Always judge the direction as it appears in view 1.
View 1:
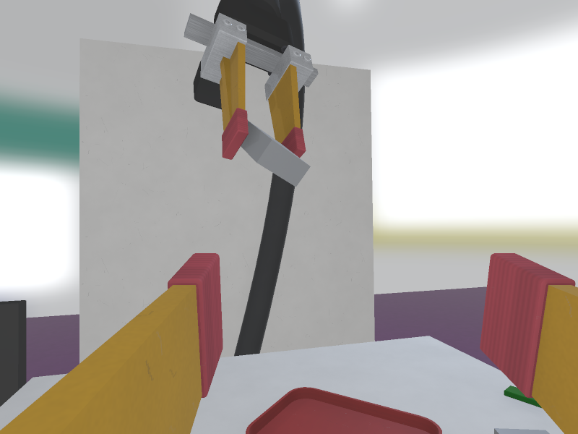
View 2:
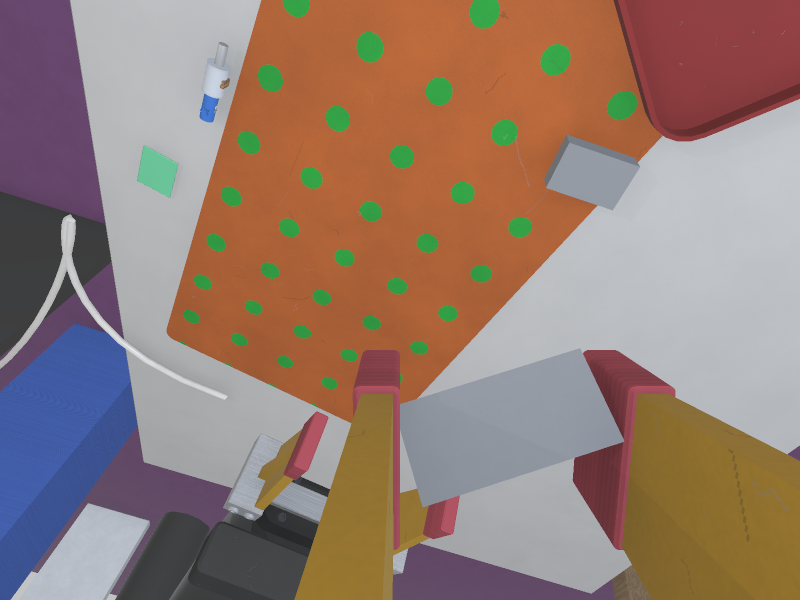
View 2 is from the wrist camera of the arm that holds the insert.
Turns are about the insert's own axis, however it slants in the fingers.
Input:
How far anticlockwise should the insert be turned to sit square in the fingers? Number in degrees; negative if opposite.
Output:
+16.6

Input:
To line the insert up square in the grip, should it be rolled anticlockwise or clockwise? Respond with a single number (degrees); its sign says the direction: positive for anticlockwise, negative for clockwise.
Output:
+16.6
